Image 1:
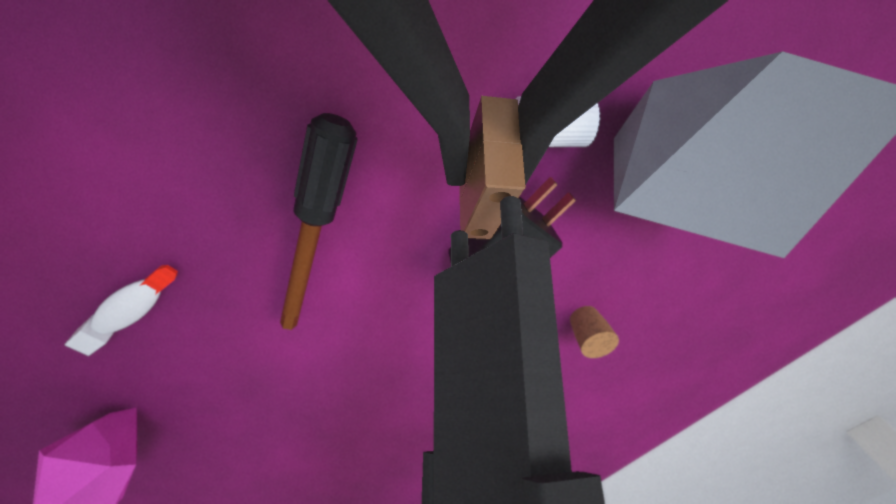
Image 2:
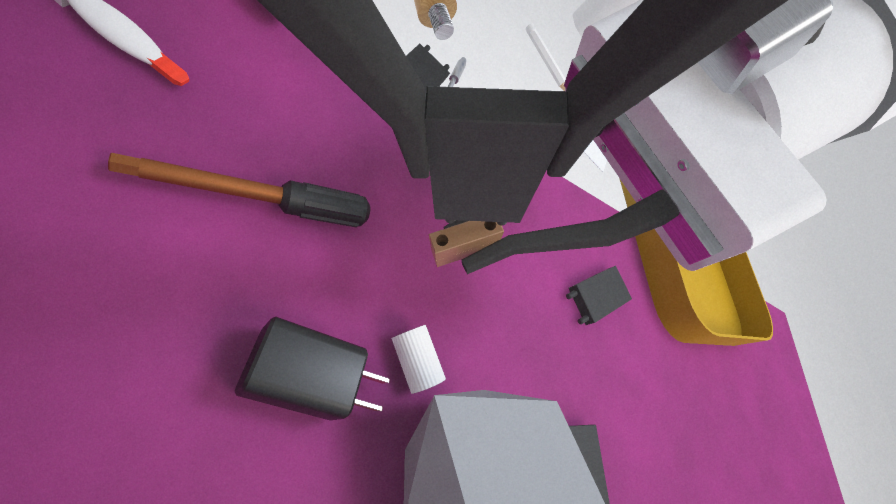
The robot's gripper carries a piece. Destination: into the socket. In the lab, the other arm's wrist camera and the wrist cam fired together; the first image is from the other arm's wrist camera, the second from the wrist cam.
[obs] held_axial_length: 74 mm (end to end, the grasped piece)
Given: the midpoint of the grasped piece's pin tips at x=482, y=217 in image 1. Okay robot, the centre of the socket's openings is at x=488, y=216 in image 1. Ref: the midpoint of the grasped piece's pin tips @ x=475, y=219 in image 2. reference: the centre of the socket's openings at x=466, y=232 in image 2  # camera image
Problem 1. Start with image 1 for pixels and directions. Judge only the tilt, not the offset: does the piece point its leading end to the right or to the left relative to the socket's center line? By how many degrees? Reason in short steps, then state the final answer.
Leading end at x=482, y=217
50 mm back along its center line: x=492, y=454
If it were straight, that would be at x=492, y=454
The difference has a component of 0.0 px to the right
At about 5.24 px/mm, that's 0.0 / 5.24 = 0.0 mm
Its rear end leans asin(0.0 / 50) = 0° that way
Answer: 0 degrees

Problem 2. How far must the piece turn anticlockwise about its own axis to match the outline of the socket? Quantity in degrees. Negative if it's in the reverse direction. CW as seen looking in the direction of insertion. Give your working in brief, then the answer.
Across its leading end, its midline runs from x=474, y=215 to x=489, y=219
Matched to the socket, that would run from x=473, y=217 to x=491, y=218
So it's rolled about 21° clockwise
Answer: 21

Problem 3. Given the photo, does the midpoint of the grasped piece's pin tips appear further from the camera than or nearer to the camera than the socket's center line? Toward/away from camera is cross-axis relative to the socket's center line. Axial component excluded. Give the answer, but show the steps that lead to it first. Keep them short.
Image 1: leading end at x=482, y=217, socket at x=488, y=216
Image 2: leading end at x=475, y=219, socket at x=466, y=232
Let g be the gap along the axis, d the offset away from image 1's camera, and s the offset to the right in image 1
s ≈ -1.5 mm
In image 1 it looks 0.1 mm out along the axis: 0.91 g + 0.42 d = 0.1
In image 2 it looks 5.4 mm out along the axis: 0.31 g - 0.62 d - 0.72 s = 5.4
Solving: g = 2.7 mm, d = -5.6 mm
Answer: nearer

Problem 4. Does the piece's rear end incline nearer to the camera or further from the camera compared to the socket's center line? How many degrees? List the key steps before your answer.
If it were straight, the piece would be seen about 65° from end-on
It's seen about 65° from end-on
Its rear end leans 65 - 65 = 0°
Answer: 0 degrees

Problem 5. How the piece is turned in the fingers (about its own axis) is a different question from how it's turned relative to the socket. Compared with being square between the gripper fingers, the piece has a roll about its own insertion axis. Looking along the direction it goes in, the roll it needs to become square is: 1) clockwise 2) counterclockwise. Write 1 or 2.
2
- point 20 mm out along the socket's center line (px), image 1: x=492, y=295
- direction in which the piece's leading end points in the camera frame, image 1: [-0.01, -0.94, 0.33]
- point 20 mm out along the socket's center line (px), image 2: x=468, y=214
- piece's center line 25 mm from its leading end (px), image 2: x=480, y=194
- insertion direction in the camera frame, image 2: [0.01, 0.25, 0.97]
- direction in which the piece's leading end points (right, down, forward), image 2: [0.01, 0.25, 0.97]
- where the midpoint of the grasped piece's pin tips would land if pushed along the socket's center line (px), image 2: x=475, y=222
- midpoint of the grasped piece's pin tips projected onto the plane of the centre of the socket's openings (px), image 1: x=481, y=207

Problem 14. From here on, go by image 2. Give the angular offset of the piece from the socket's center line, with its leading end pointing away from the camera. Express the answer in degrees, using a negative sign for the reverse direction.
0

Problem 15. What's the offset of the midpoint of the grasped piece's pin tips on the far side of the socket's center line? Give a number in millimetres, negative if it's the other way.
4.9

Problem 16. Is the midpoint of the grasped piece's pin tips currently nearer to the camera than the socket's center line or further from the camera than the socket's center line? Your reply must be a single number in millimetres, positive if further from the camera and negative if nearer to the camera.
4.9
